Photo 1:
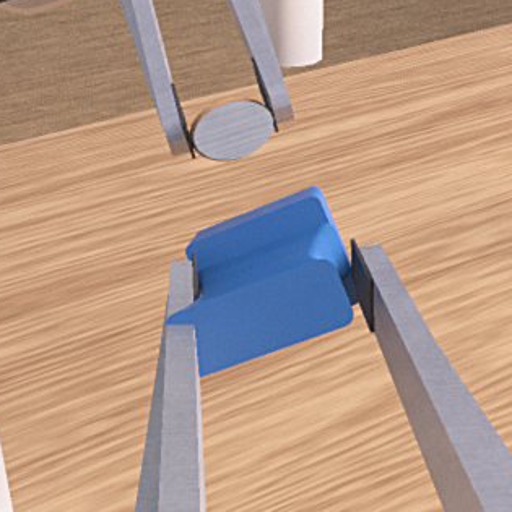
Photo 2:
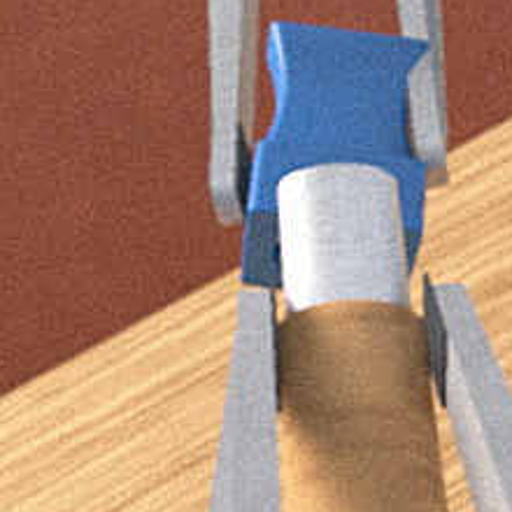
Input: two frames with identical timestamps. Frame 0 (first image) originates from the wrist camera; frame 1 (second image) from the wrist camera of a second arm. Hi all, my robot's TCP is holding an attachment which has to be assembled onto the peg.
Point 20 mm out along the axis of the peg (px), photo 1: x=236, y=132
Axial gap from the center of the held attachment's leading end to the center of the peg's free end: 5.3 mm

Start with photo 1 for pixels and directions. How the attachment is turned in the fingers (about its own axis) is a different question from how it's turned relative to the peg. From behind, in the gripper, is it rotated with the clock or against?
against
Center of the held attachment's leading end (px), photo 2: x=327, y=260
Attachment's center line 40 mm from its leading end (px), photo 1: x=259, y=314
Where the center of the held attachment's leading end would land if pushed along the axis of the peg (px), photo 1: x=273, y=254
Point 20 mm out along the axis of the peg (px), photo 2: x=326, y=74

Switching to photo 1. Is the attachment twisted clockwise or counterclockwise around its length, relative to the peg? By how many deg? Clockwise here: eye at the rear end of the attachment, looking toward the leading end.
Counterclockwise, 5°

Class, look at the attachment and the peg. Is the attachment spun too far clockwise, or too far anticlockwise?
anticlockwise

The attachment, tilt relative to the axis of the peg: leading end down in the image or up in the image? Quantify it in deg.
Up, 4°

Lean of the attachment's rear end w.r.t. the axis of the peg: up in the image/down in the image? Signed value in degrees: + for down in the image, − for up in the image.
4
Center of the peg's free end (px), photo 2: x=337, y=188

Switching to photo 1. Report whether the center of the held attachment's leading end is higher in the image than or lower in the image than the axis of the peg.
Lower

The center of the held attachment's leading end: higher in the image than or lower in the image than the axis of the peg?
Lower
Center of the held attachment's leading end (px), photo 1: x=275, y=258
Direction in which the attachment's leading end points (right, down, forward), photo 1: [0.20, -0.17, 0.96]
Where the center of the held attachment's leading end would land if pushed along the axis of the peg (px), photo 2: x=330, y=289
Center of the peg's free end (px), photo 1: x=233, y=130

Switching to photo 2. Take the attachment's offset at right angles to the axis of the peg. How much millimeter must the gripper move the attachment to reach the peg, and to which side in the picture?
2.2 mm to the right

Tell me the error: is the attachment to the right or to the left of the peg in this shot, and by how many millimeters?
To the left, 2.2 millimeters
